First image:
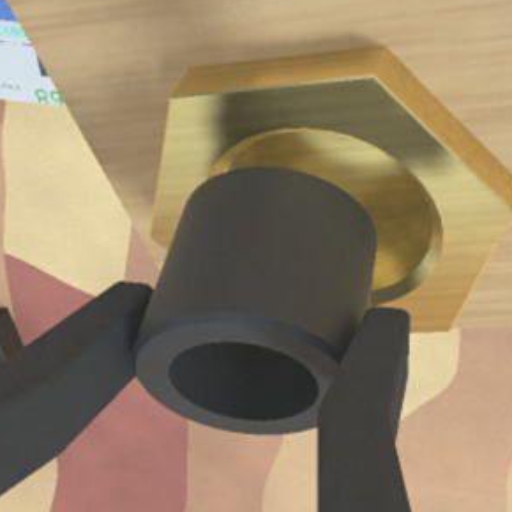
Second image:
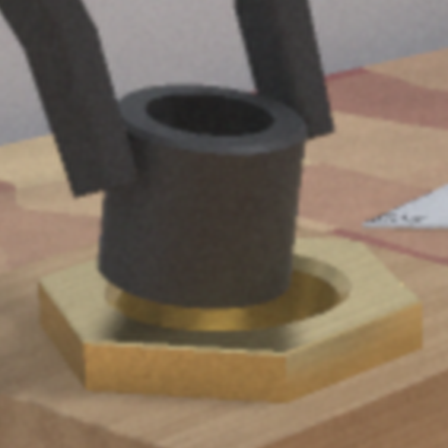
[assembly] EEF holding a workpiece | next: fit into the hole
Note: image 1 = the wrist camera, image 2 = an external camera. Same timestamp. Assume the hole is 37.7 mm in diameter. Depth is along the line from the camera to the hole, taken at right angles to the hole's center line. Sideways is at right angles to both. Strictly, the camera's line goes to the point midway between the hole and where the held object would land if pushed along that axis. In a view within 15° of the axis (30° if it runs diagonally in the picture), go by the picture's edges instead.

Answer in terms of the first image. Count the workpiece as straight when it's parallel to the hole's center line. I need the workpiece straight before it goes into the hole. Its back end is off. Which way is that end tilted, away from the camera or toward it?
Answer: Away from the camera.

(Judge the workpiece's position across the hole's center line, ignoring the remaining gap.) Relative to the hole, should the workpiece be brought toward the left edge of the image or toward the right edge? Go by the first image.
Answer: It should be brought toward the right edge.

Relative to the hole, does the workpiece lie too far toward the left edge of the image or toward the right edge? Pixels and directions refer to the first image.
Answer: It lies too far toward the left edge.

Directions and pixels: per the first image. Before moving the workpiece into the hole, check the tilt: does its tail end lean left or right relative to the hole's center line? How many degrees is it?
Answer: 6° right

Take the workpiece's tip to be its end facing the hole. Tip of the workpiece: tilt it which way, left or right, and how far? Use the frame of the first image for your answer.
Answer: 6° to the right
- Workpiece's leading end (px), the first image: [281, 234]
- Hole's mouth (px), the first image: [322, 226]
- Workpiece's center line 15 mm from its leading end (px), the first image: [262, 308]
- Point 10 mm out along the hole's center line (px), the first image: [308, 268]
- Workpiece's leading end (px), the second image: [193, 272]
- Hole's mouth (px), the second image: [228, 288]
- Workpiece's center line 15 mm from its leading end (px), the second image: [202, 188]
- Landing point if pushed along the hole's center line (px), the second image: [194, 294]
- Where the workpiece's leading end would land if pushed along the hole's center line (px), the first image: [287, 218]
